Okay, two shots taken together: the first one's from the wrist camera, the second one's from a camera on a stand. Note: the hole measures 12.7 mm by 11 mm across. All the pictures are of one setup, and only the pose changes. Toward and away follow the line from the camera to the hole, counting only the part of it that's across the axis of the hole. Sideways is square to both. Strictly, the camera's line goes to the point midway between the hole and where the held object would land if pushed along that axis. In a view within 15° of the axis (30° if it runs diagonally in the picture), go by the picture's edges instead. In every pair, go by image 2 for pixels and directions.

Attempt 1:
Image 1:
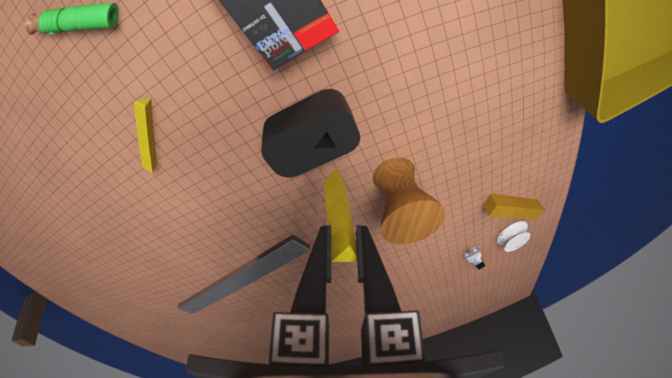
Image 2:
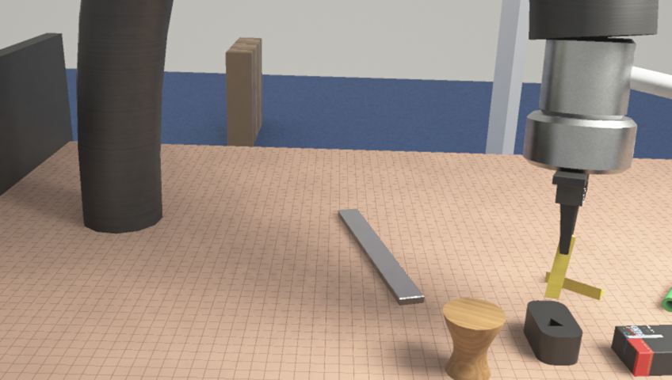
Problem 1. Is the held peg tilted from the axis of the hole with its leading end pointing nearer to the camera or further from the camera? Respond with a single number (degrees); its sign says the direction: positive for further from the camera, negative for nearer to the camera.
-2
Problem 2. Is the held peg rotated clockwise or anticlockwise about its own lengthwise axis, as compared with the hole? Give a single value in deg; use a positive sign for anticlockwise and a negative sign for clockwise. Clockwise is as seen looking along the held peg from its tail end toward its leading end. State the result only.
-3

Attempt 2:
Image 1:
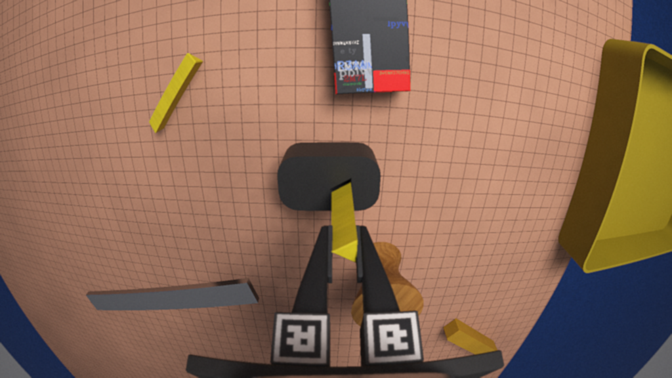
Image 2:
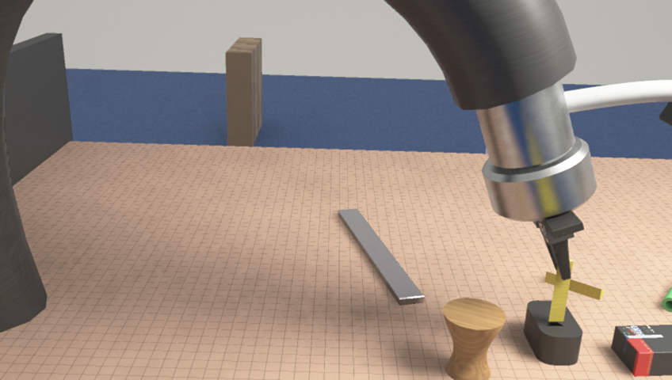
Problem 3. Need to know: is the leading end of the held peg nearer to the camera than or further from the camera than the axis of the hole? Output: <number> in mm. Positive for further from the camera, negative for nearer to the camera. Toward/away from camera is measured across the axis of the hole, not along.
0
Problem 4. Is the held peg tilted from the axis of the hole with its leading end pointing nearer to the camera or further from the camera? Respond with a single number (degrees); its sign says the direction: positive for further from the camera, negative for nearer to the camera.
0
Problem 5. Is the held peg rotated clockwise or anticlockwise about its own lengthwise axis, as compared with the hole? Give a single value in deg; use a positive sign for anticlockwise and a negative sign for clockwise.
0

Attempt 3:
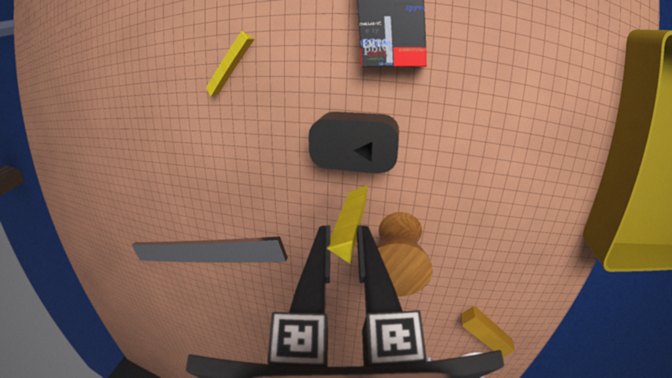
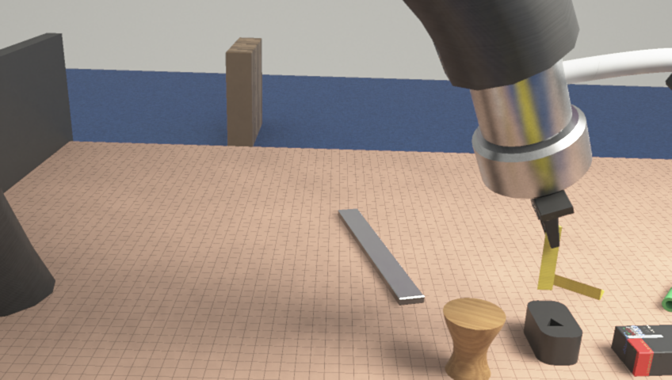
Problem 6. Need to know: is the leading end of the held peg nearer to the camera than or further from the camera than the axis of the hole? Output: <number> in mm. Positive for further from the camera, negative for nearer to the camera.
-6
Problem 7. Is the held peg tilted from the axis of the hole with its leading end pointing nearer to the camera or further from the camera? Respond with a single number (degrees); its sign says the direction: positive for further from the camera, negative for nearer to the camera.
0
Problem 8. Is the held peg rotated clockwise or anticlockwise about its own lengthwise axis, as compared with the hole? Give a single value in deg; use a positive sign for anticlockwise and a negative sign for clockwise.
-3

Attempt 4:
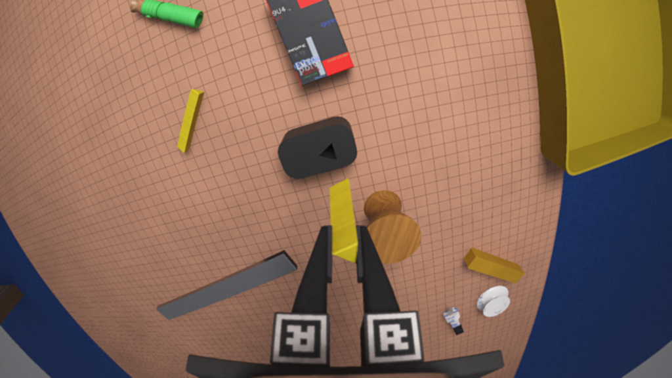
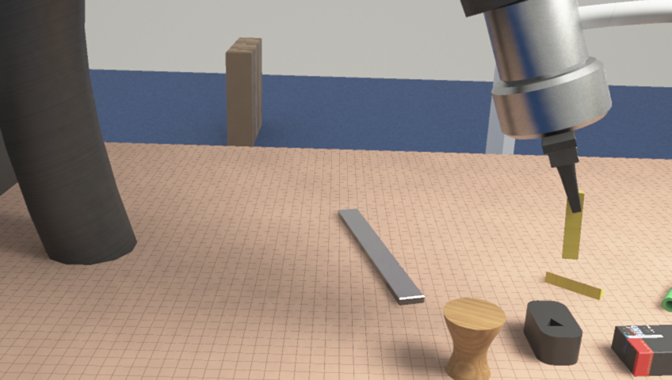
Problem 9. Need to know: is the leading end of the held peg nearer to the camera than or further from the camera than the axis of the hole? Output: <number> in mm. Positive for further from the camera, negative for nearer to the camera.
-7
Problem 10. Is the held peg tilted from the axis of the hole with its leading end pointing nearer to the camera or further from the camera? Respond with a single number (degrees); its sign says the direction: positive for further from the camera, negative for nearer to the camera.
2
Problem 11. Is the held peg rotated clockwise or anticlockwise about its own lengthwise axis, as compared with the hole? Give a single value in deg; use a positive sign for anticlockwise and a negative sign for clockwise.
-17

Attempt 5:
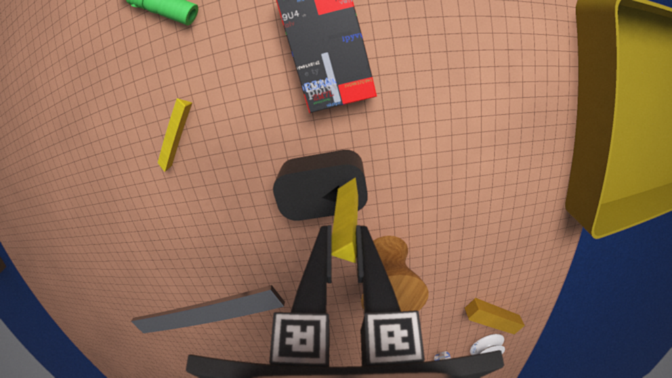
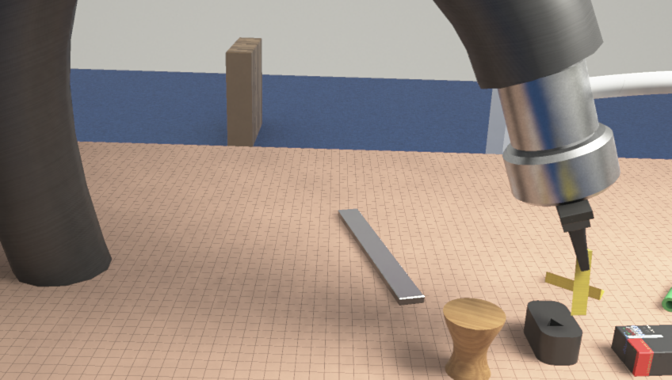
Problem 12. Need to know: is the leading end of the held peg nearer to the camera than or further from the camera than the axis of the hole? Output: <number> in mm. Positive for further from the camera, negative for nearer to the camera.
-5
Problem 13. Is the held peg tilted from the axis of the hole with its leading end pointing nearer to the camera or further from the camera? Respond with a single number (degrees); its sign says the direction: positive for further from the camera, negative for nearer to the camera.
-3
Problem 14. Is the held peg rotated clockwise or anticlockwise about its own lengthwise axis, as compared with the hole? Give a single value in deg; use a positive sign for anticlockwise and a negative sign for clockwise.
-2
